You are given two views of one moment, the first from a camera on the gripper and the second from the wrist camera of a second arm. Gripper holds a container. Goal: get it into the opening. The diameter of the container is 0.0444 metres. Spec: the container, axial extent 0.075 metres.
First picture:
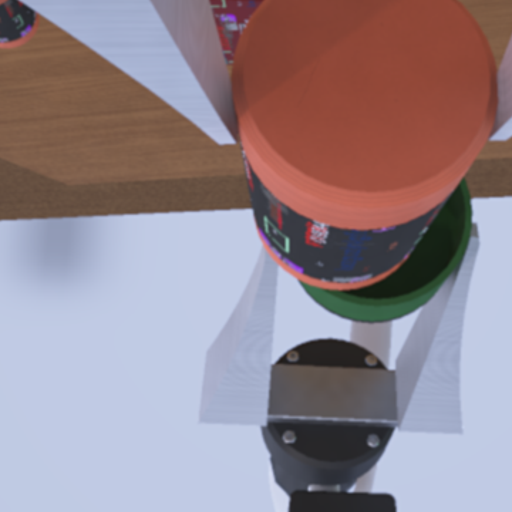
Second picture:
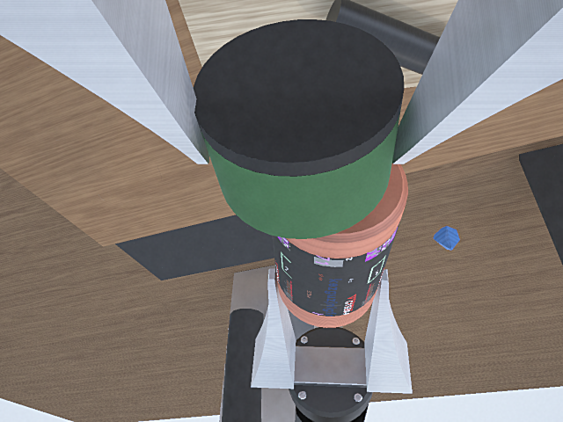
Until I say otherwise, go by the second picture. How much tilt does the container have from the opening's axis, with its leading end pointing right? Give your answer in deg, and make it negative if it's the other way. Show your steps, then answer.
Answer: Leading end at (337, 178)
50 mm back along its center line: (329, 254)
If it were straight, that would be at (336, 254)
The difference has a component of 7.4 px left
At about 2.48 px/mm, that's 7.4 / 2.48 = 3.0 mm
Its tail end leans asin(3.0 / 50) = 3° that way, so its leading end points right
Answer: +3

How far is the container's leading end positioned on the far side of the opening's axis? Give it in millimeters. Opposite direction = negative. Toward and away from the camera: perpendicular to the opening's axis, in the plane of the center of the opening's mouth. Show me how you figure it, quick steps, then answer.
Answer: The second picture: leading end at (337, 178), opening at (303, 165)
The first picture: leading end at (338, 208), opening at (376, 210)
Let g be the gap along the axis, d the offset away from the second picture's camera, and s the offset to the right in the second picture
s ≈ 10.3 mm
In the second picture it looks 5.0 mm out along the axis: 0.64 g - 0.77 d + 0.04 s = 5.0
In the first picture it looks -1.1 mm out along the axis: 0.29 g + 0.94 d - 0.16 s = -1.1
Solving: g = 5.7 mm, d = -1.2 mm
Answer: -1.2

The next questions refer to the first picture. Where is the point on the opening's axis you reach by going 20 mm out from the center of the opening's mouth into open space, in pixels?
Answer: (380, 187)

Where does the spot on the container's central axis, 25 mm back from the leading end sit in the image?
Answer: (345, 176)

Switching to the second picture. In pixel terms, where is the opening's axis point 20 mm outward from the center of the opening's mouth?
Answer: (306, 203)

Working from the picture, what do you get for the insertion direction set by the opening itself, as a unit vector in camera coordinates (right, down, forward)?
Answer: [-0.10, -0.56, -0.82]

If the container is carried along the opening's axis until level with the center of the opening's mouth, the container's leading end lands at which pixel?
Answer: (337, 167)

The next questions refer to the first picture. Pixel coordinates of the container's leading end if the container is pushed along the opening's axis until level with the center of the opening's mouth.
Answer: (338, 214)
